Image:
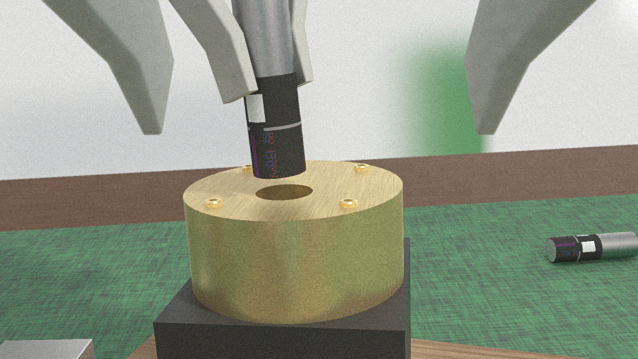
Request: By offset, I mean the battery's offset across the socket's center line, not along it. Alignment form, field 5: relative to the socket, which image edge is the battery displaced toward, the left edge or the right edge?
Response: Left edge
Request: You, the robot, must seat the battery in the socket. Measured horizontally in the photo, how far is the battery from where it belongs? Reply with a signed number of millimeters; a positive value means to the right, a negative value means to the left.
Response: -1.2 mm
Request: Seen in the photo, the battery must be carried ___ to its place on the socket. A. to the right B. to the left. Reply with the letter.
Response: A
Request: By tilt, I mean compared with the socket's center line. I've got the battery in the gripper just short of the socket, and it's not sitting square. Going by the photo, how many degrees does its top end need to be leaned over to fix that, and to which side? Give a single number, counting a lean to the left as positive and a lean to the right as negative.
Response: -3°
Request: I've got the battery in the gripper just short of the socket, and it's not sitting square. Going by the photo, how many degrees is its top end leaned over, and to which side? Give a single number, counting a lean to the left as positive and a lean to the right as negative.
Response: 3°
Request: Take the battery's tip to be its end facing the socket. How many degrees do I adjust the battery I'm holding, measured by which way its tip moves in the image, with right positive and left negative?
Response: -3°
